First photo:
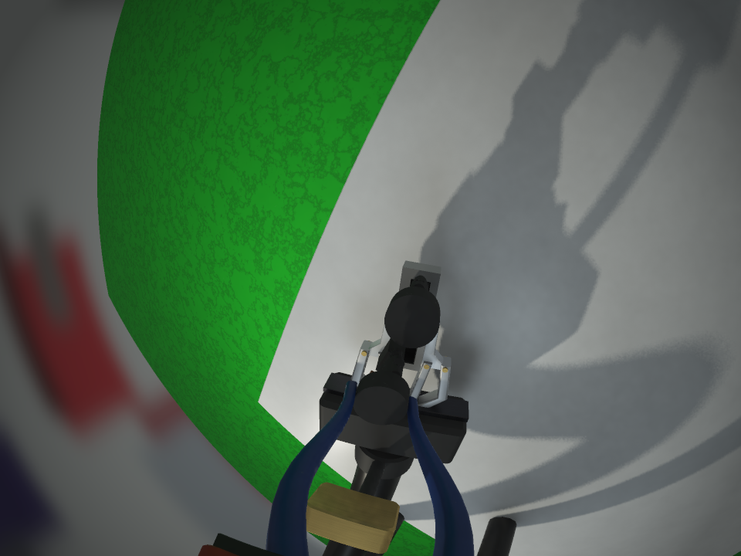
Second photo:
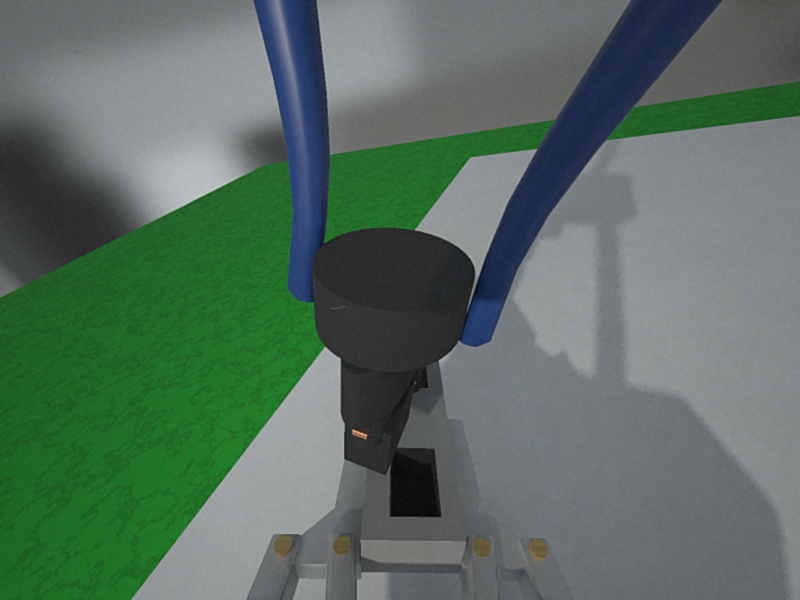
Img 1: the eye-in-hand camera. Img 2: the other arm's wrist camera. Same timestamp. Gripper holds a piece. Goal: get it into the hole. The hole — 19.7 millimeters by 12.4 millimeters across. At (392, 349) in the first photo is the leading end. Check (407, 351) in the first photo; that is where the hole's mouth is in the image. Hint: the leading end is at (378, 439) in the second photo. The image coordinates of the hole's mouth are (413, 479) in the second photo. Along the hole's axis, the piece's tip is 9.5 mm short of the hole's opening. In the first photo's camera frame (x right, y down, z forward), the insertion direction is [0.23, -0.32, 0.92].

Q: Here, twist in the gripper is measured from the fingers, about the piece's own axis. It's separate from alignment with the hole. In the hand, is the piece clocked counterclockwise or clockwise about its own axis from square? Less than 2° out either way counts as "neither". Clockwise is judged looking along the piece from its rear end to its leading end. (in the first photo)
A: clockwise

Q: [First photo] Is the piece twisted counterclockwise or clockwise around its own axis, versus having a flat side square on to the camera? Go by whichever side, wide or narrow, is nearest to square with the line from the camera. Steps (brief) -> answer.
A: Across its leading end, its midline runs from (385, 345) to (399, 352)
Square to the camera, that would run from (384, 347) to (400, 350)
So it's rolled about 17° clockwise
Answer: clockwise

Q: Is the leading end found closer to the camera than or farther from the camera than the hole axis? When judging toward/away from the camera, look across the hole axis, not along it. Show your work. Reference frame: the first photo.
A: The first photo: leading end at (392, 349), hole at (407, 351)
The second photo: leading end at (378, 439), hole at (413, 479)
Let g be the gap along the axis, d the offset away from the first photo's camera, and s the offset to the right in the first photo
s ≈ -10.9 mm
In the first photo it looks 0.7 mm out along the axis: 0.55 g + 0.84 d + 0.04 s = 0.7
In the second photo it looks 8.9 mm out along the axis: 0.55 g - 0.83 d + 0.05 s = 8.9
Solving: g = 9.7 mm, d = -5.0 mm
Answer: closer

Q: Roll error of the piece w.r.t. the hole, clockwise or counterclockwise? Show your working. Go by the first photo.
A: Across its leading end, its midline runs from (385, 345) to (399, 352)
Matched to the hole, that would run from (384, 347) to (400, 350)
So it's rolled about 19° clockwise
Answer: clockwise

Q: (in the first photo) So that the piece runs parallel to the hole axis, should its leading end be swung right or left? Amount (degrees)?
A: 3° right

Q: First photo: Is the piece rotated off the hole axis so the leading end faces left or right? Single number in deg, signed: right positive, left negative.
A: -3

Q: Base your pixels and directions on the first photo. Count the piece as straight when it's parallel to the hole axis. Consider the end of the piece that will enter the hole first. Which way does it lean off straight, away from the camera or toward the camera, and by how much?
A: Toward the camera, 4°

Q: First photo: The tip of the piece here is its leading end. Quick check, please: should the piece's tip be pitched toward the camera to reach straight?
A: No
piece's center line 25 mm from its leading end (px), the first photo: (387, 371)
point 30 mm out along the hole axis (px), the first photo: (401, 375)
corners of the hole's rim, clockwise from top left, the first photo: (401, 339), (417, 342), (413, 363), (397, 360)
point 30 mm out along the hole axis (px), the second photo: (421, 403)
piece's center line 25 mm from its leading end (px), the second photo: (384, 377)
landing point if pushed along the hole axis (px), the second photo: (377, 460)
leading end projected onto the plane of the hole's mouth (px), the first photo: (394, 342)
